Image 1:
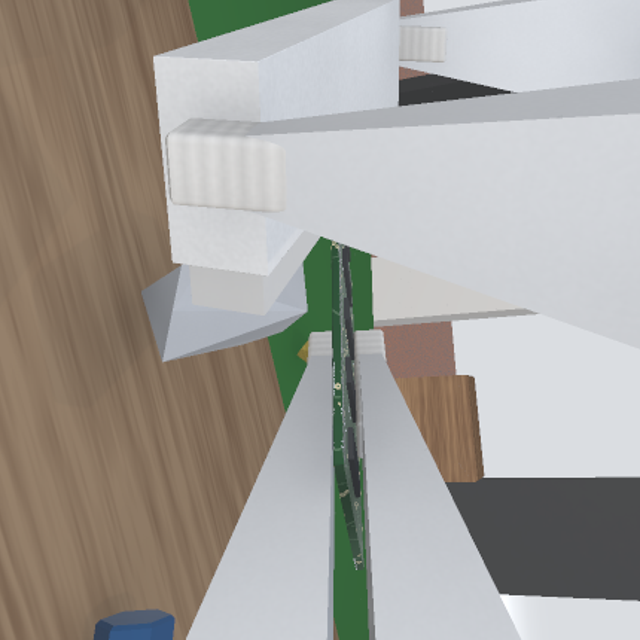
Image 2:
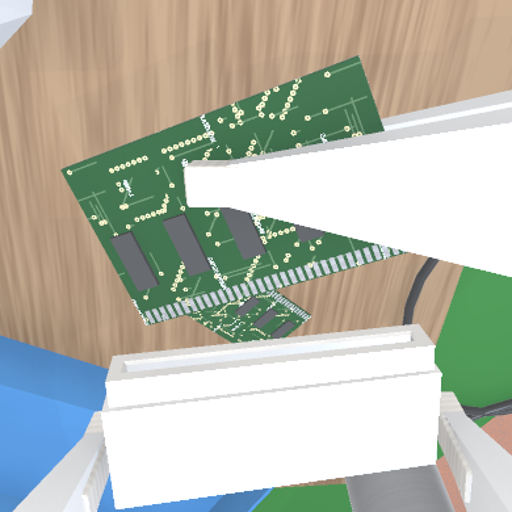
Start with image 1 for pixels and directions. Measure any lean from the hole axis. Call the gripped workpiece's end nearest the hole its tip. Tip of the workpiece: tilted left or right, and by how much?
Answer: Left by 5.4°
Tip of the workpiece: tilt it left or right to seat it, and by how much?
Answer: Right by 5.4°
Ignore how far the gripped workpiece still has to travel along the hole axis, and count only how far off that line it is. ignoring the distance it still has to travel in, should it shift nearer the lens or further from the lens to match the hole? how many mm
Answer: further from the lens, 1.7 mm
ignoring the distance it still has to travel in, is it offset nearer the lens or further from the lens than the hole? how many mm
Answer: nearer the lens, 1.7 mm
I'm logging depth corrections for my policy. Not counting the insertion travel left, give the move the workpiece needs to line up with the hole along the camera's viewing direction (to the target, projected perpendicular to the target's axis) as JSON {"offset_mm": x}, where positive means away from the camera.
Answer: {"offset_mm": 1.7}
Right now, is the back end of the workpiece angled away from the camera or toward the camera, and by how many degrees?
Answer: Away from the camera, 19.4 degrees
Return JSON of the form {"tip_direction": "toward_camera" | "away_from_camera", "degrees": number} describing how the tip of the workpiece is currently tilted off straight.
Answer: {"tip_direction": "toward_camera", "degrees": 19.4}
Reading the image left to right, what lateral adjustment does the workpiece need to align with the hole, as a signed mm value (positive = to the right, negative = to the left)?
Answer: -2.5 mm
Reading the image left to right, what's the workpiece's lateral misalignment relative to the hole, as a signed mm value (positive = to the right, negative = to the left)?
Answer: +2.5 mm
